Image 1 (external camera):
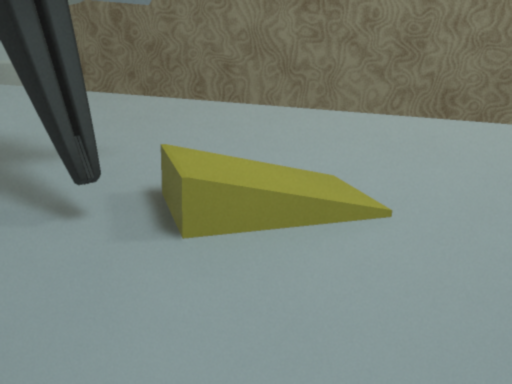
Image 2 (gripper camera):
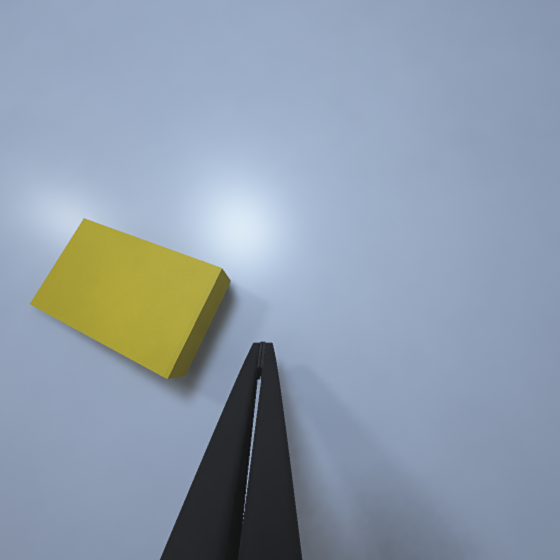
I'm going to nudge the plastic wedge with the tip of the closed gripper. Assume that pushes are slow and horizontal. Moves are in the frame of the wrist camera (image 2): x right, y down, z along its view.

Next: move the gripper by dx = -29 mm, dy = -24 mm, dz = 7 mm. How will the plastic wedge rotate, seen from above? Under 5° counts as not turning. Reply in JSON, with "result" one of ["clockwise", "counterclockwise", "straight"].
{"result": "counterclockwise"}
